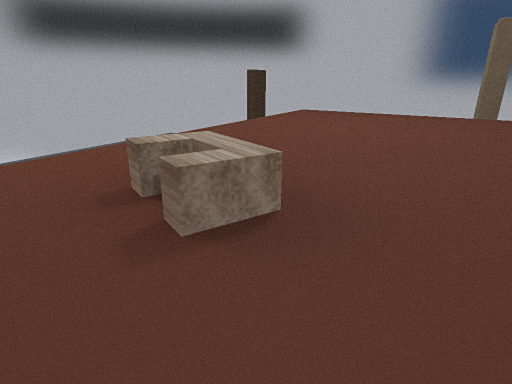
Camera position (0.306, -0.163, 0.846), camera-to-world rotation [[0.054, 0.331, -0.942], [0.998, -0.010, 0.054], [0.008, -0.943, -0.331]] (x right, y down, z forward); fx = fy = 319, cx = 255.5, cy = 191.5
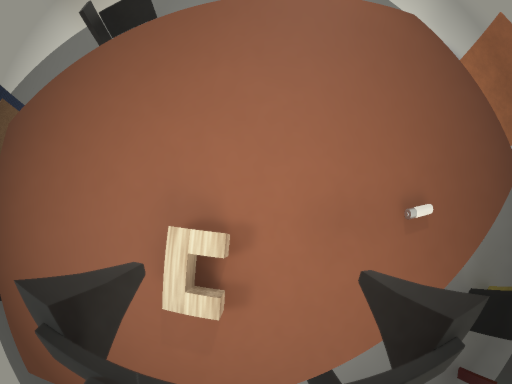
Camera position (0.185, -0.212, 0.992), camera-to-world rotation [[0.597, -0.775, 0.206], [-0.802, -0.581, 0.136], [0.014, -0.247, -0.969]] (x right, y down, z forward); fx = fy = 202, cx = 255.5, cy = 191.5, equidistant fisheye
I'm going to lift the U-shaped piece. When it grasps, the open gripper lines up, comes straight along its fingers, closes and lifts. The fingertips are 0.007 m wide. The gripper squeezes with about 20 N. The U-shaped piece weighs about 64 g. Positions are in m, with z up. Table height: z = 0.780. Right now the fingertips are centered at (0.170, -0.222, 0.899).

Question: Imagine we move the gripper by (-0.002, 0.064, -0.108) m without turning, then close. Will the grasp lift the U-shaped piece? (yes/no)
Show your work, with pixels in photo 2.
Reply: Open fingertips: (154, 219) and (253, 225)
Their height above the table: 0.011 m
Way in: clear.
The fingers overlap it by 0.024 m from their tips.
Width at the pads: 0.056 m
Once gripped, the pads press on it head-on.
Weight: about 64 g
Center of mass: (192, 271)
The pads can hold that.
Answer: yes

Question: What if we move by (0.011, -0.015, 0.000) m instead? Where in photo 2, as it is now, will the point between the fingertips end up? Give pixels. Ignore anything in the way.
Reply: (292, 279)

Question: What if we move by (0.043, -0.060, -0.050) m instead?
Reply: (350, 263)

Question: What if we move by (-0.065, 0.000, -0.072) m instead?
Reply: (206, 321)

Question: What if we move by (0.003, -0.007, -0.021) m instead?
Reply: (265, 275)
